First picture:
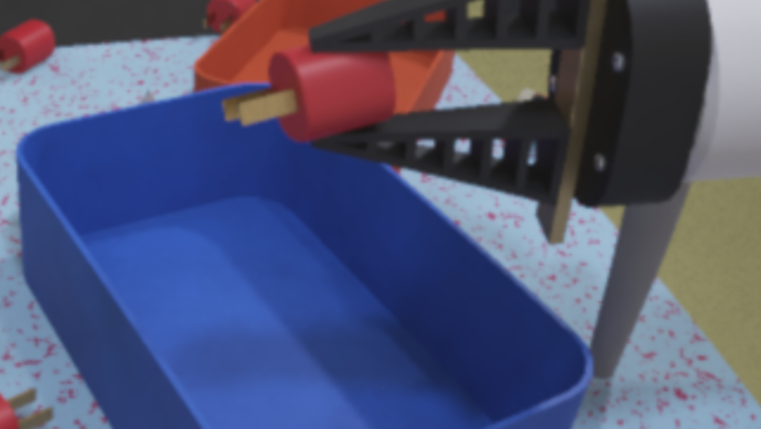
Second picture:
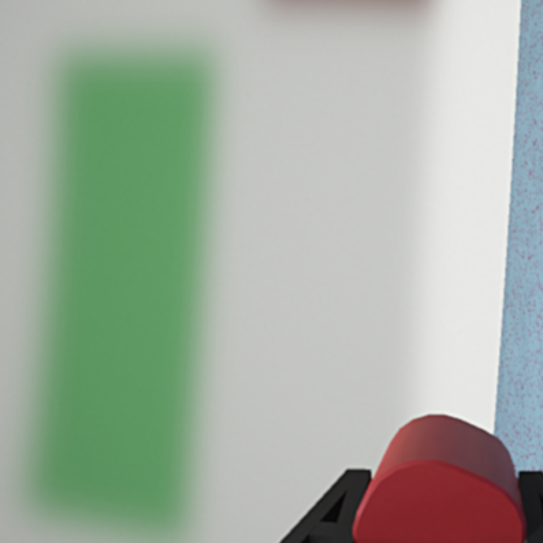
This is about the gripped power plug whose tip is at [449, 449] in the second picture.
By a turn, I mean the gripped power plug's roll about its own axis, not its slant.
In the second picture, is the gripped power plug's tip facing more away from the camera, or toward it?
Away

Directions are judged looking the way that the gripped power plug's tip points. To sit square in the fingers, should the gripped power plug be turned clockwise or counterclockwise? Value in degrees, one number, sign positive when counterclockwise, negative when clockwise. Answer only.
26
